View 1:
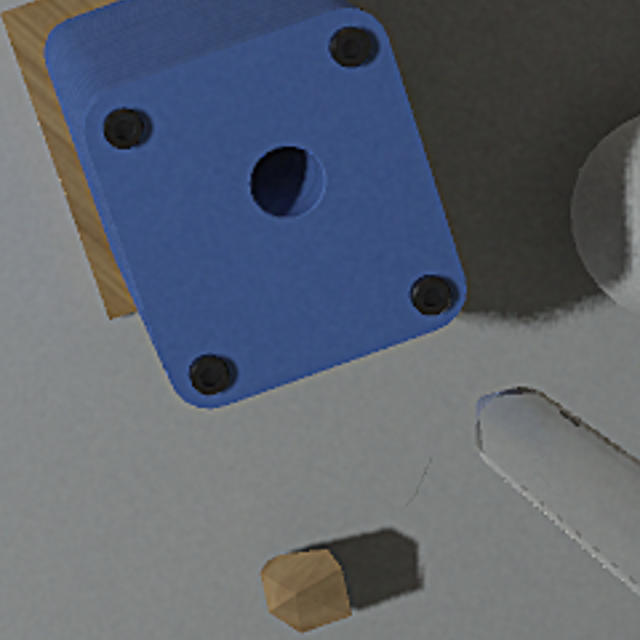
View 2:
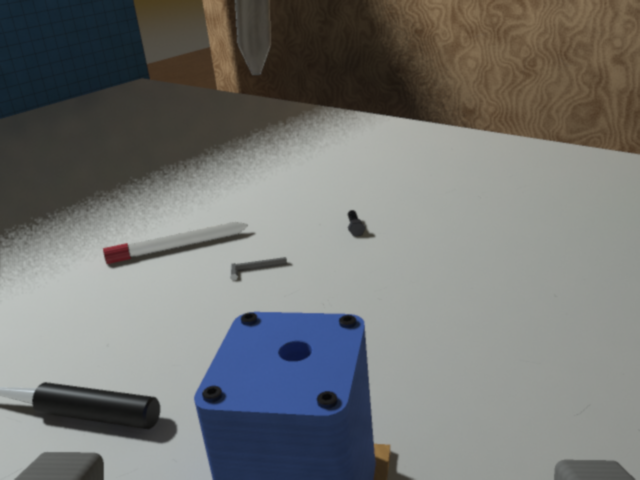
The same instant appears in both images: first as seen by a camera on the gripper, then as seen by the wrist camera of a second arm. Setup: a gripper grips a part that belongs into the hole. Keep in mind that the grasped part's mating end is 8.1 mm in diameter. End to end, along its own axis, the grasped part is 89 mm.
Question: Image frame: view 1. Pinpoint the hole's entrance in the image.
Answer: (288, 182)
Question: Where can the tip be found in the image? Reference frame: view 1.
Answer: (486, 405)
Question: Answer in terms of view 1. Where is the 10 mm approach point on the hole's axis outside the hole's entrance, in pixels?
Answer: (305, 201)
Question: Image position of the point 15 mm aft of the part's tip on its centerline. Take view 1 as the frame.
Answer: (558, 461)
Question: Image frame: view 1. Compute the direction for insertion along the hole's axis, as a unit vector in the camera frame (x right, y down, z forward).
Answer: [-0.05, -0.15, 0.99]
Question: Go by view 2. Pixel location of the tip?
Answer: (256, 74)
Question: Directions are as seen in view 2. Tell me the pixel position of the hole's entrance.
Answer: (295, 350)
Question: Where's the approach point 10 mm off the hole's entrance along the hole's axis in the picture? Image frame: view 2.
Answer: (291, 323)
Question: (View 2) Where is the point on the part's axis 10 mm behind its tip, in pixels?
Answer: (253, 32)
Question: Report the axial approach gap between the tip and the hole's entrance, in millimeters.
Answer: 84.1
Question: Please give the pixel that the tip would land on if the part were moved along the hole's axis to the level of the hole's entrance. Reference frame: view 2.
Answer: (294, 349)
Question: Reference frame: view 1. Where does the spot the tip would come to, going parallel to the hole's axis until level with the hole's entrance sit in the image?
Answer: (282, 180)
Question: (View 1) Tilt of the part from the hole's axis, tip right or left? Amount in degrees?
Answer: 4 deg left
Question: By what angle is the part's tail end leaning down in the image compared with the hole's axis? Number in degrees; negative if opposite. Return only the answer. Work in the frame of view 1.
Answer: -3
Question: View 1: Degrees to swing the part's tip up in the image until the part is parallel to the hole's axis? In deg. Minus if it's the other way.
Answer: 3
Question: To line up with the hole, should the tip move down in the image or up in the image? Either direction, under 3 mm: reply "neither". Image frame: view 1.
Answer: neither
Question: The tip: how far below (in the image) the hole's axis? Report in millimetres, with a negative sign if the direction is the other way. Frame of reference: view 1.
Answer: -0.3
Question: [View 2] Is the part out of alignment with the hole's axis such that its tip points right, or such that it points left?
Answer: left
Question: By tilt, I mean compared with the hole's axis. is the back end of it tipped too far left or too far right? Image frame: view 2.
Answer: right
